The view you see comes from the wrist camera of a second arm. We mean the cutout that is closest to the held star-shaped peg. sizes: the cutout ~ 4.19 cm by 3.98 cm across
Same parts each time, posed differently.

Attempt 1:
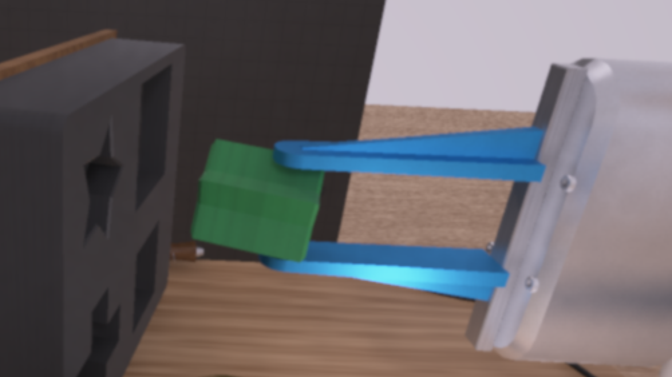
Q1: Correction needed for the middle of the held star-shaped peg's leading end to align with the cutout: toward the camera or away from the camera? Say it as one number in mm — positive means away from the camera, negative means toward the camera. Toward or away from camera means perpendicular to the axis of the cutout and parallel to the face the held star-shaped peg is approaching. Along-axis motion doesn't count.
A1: -10.6

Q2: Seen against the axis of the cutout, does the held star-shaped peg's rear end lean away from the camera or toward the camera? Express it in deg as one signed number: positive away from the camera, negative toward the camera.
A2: +1

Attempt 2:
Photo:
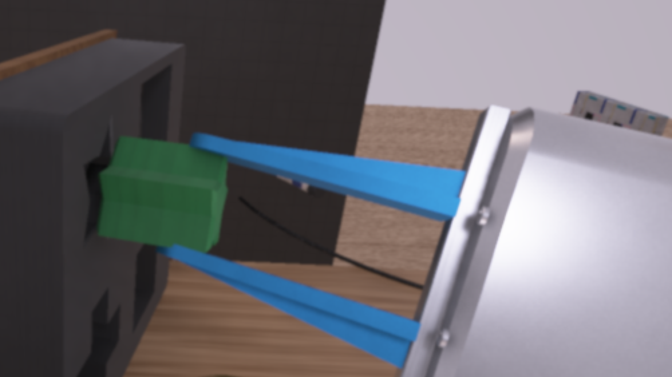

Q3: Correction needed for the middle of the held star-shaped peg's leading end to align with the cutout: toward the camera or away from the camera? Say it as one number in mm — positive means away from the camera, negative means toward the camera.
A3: -1.6

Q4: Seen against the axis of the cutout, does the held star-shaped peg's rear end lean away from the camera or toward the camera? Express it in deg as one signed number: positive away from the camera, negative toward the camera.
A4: 0
